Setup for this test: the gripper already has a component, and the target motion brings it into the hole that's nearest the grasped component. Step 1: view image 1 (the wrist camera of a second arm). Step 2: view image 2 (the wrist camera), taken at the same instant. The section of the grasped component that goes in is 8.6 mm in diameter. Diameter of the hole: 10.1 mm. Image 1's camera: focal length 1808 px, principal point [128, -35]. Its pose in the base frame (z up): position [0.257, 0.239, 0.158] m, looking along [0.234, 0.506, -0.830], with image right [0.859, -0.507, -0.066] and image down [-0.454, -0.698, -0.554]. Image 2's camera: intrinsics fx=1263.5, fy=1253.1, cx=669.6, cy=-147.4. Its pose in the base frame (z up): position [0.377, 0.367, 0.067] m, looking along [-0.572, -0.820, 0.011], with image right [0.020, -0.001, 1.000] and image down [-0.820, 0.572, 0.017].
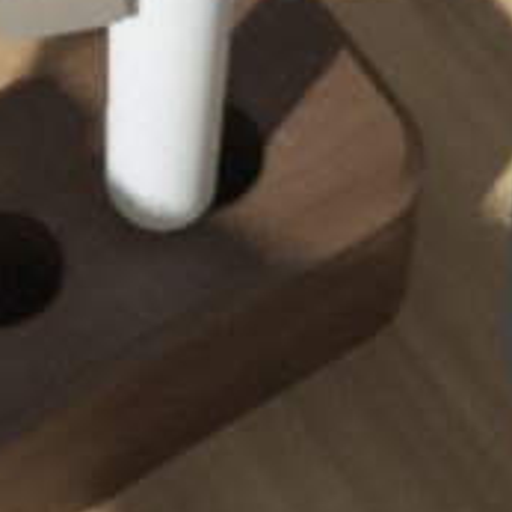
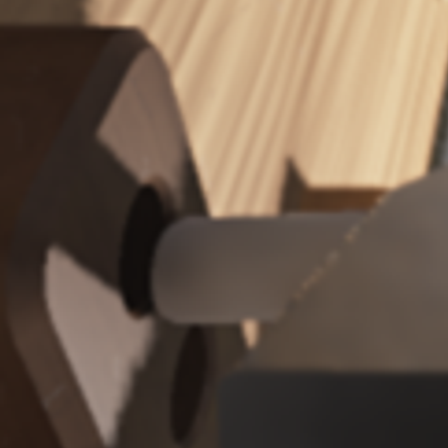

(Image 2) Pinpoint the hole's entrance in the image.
[148, 246]

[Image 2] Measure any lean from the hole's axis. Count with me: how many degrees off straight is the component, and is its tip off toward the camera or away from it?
7 degrees, away from the camera.

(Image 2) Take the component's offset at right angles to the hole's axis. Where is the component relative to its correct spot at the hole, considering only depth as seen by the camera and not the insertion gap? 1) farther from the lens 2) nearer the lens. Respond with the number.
1

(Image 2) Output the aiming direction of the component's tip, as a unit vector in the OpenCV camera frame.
[-0.99, 0.06, 0.09]

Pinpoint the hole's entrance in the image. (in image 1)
[204, 148]

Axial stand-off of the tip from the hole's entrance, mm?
0.6 mm

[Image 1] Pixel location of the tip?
[161, 188]

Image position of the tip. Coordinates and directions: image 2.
[174, 270]

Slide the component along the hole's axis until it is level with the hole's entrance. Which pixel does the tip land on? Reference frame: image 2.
[167, 270]

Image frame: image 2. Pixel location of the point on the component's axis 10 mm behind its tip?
[289, 266]

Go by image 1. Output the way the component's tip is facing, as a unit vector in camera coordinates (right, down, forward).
[-0.02, 0.63, 0.78]

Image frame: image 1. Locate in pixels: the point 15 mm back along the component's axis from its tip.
[167, 80]

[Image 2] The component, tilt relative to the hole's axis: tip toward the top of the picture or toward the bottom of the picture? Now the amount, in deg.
2° down

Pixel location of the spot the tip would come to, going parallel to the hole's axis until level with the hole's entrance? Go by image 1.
[161, 191]

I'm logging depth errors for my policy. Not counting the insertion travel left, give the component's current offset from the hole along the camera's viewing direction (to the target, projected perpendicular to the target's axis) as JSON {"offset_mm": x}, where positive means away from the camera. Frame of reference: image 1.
{"offset_mm": -3.6}

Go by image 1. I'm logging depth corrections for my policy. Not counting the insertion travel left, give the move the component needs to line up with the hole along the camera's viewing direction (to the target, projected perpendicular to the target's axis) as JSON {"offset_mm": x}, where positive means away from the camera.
{"offset_mm": 3.6}

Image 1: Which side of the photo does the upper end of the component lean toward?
The right.

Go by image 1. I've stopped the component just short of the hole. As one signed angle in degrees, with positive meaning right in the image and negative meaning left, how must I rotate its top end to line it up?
-5°
